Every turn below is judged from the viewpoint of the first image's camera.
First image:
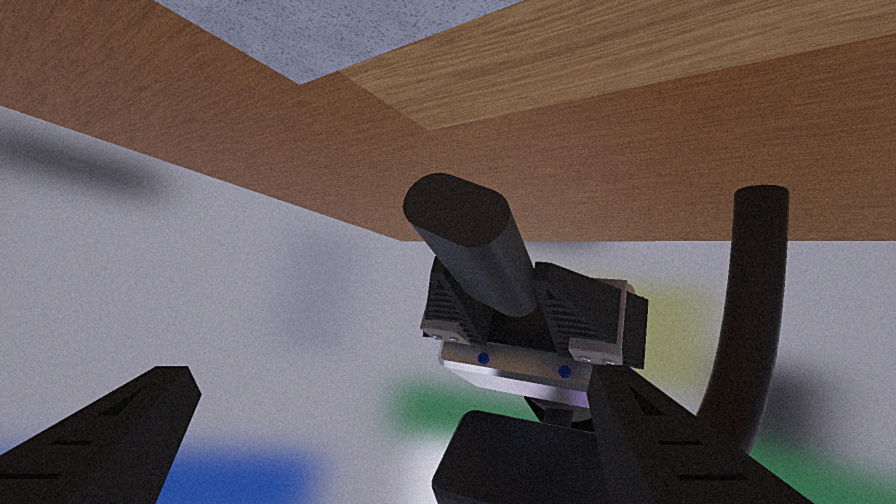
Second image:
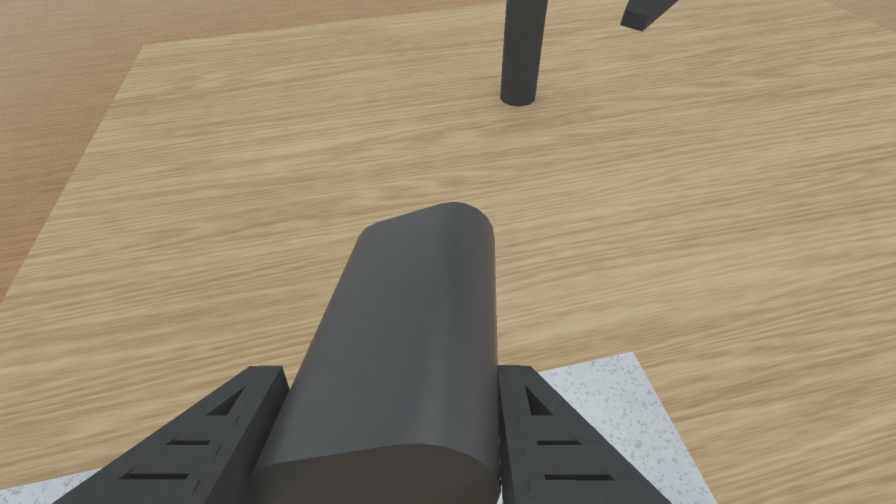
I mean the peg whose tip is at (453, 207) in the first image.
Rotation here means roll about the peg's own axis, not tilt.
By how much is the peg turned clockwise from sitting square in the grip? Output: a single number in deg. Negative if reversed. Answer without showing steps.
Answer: 19

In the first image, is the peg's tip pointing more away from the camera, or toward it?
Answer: Toward
